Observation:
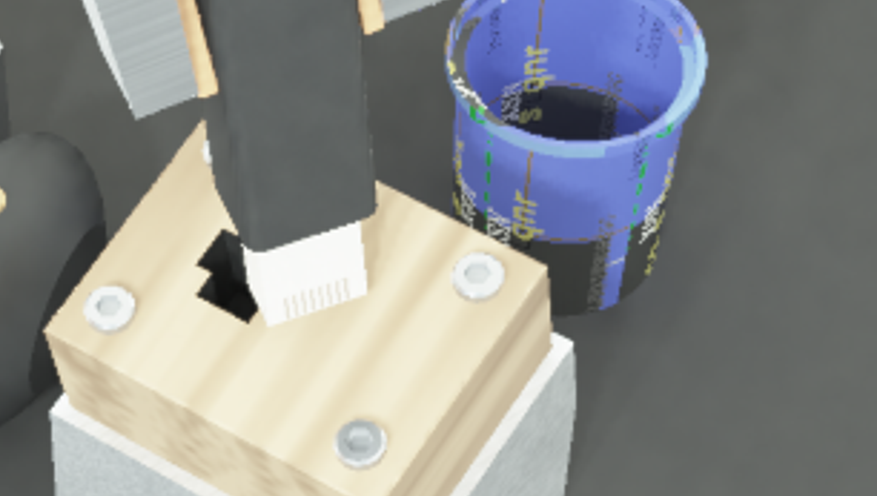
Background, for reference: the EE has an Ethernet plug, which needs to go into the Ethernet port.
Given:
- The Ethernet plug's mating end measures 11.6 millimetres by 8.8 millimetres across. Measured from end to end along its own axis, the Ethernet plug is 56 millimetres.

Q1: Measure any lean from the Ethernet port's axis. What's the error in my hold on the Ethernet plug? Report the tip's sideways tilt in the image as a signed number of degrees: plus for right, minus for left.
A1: -2°
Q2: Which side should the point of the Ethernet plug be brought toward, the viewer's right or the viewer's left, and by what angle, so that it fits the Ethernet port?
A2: The viewer's right, 2°
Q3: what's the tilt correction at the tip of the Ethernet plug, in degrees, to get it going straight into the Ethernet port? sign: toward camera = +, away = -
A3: -12°
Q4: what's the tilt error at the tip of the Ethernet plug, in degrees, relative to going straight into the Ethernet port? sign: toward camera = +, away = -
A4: +12°
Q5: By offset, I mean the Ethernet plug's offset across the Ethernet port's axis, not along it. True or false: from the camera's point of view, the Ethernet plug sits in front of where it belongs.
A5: True
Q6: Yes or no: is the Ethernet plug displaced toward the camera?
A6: Yes
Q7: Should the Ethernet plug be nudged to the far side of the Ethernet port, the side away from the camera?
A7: Yes
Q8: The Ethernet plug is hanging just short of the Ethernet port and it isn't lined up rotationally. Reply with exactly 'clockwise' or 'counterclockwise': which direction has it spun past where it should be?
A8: clockwise
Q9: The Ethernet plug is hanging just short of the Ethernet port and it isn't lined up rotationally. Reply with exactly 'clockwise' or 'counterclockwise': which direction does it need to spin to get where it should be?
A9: counterclockwise
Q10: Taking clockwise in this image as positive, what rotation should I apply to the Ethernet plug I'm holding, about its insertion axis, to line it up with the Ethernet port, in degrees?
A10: -36°
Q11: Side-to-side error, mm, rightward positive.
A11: 6 mm
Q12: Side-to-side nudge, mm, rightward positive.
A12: -6 mm
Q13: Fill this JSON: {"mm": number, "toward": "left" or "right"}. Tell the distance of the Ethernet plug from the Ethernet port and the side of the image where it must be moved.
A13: {"mm": 6, "toward": "left"}
